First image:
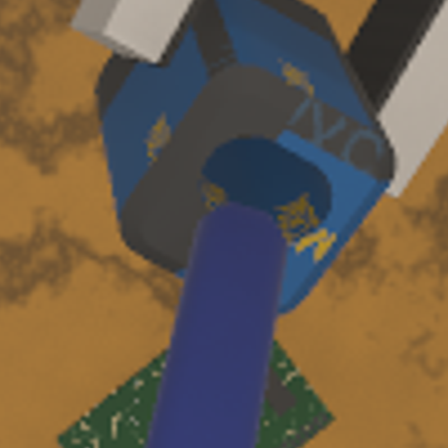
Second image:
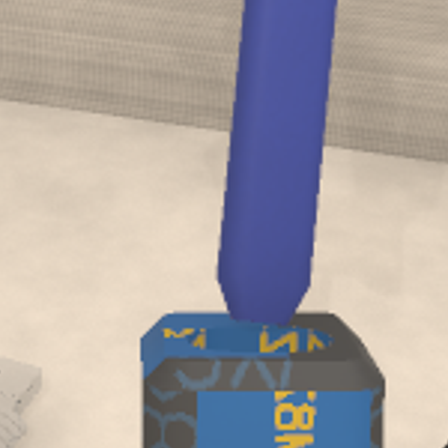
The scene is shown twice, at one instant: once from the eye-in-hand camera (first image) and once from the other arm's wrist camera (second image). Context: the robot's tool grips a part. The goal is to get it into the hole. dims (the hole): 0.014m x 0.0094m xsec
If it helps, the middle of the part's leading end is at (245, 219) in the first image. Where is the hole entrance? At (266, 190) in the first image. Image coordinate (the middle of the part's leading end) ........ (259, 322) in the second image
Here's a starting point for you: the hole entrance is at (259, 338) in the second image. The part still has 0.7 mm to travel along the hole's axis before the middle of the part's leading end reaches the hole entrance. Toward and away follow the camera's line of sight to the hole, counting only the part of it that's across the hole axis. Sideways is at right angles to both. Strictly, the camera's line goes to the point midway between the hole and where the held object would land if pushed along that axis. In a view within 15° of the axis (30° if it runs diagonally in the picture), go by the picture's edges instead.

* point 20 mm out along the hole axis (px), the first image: (294, 272)
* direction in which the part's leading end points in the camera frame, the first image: [0.27, -0.60, 0.75]
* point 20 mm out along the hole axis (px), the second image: (262, 128)
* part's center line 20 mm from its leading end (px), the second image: (279, 119)
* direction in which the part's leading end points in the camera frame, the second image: [-0.10, 0.99, -0.07]
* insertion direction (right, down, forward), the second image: [0.00, 0.99, 0.17]
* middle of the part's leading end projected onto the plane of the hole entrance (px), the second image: (259, 330)
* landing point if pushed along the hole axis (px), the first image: (245, 216)
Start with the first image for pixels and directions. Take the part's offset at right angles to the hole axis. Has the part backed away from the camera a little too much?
Yes
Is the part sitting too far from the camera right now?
Yes
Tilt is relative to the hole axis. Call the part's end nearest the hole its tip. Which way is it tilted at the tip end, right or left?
right
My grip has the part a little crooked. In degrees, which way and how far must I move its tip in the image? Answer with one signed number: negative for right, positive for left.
14°
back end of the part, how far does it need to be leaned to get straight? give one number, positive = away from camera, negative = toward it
-4°
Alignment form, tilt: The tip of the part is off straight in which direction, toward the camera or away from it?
The tip is off straight by 4° toward the camera.
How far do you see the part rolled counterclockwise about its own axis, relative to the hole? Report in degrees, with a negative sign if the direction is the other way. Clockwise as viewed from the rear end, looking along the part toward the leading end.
15
